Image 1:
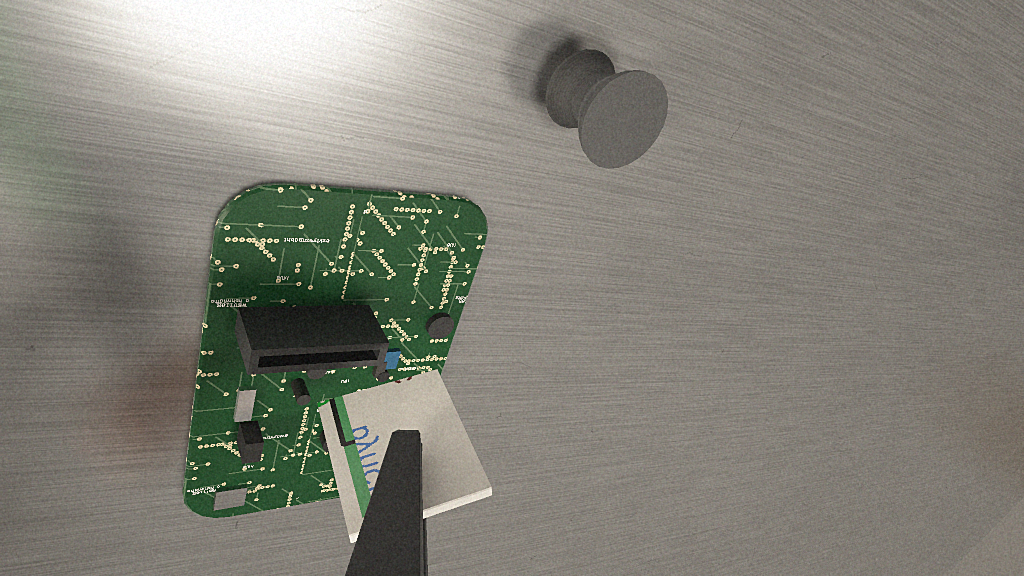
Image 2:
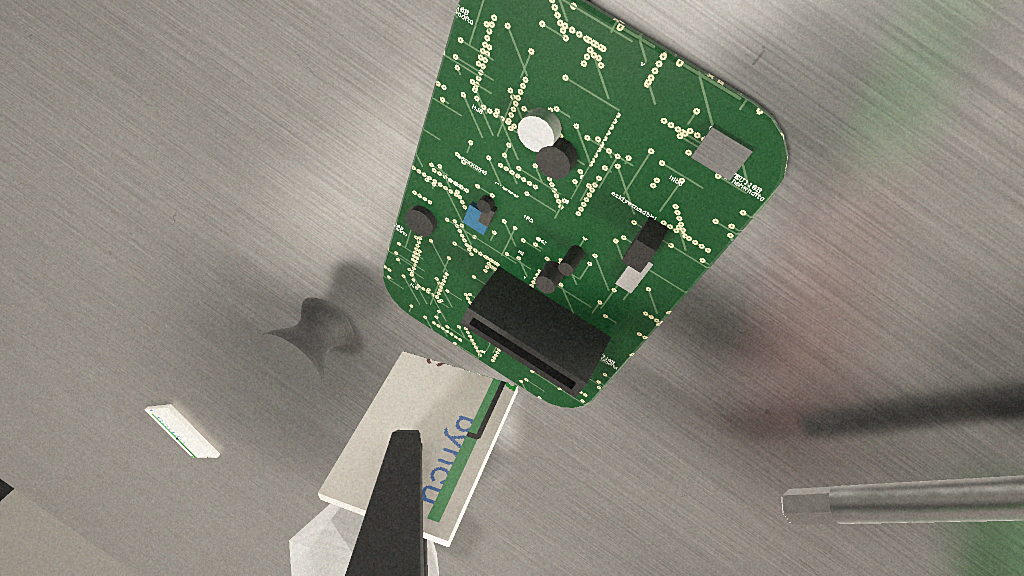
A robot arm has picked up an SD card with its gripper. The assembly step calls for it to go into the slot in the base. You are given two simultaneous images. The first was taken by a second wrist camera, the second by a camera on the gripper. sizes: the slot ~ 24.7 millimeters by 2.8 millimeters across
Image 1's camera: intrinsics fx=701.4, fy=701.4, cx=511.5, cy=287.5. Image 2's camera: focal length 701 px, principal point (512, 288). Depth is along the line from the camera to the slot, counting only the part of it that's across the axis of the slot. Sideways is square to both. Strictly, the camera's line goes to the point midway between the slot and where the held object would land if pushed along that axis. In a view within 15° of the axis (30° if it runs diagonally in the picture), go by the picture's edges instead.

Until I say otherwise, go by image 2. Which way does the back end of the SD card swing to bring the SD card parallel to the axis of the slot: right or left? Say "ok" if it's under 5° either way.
left
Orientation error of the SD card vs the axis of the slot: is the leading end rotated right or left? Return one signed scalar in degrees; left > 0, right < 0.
6
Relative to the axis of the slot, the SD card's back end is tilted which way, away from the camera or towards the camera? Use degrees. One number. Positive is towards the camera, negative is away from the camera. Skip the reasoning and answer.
-2
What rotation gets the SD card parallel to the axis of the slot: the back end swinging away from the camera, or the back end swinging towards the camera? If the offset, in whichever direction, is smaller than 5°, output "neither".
neither
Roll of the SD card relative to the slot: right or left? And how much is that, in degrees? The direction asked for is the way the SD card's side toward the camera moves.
left, 20°
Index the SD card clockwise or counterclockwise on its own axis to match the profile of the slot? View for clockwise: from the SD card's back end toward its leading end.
clockwise
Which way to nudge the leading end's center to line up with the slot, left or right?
right
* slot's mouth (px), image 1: (321, 358)
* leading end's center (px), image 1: (379, 388)
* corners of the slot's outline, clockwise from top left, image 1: (259, 356), (380, 349), (377, 359), (257, 367)
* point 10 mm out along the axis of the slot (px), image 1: (335, 391)
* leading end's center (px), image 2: (459, 370)
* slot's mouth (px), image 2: (522, 353)
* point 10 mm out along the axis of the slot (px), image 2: (499, 388)
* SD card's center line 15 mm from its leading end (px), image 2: (426, 434)
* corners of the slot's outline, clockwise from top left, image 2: (472, 316), (576, 383), (571, 389), (469, 324)
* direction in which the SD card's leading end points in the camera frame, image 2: [0.35, -0.70, 0.63]
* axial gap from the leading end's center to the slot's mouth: 11.1 mm
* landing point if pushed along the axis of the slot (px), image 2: (486, 332)
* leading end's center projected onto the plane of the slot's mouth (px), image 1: (362, 353)
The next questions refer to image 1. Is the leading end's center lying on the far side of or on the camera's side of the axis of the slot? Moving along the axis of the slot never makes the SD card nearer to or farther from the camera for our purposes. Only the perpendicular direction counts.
far side
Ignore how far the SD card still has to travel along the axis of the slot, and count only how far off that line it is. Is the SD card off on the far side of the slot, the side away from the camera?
Yes
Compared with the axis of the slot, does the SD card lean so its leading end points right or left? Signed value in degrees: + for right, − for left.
5
